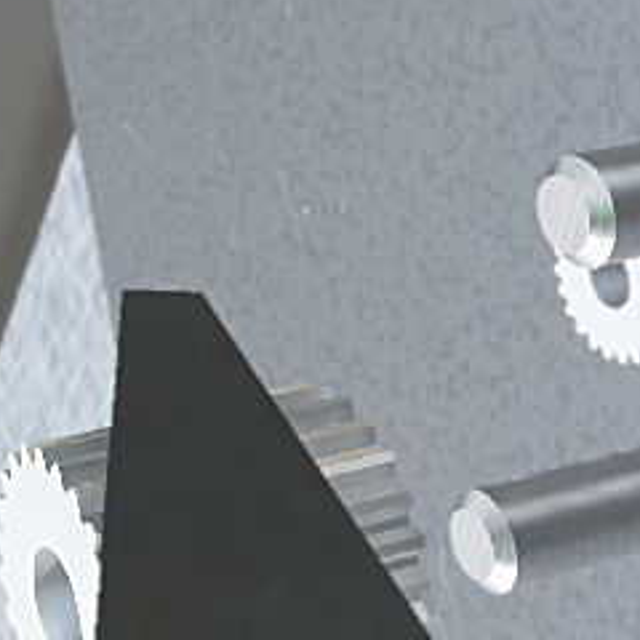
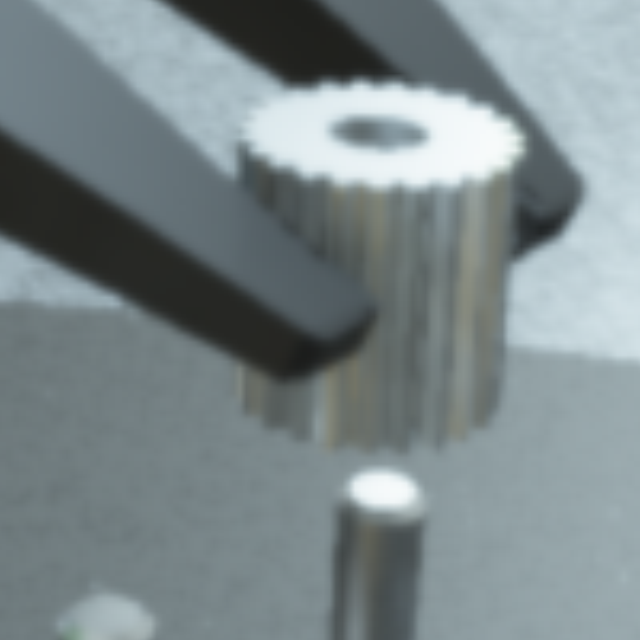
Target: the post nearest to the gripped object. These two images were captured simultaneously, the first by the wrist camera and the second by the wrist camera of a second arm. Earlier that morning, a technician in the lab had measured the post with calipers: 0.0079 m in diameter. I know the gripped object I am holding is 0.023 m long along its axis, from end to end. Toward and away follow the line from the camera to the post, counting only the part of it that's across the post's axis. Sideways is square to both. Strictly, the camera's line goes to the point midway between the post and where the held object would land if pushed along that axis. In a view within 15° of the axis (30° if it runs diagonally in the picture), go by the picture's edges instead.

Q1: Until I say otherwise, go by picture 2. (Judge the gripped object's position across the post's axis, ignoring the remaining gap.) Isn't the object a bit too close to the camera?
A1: Yes

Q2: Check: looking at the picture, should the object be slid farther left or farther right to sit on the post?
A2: Farther right

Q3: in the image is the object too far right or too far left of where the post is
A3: too far left
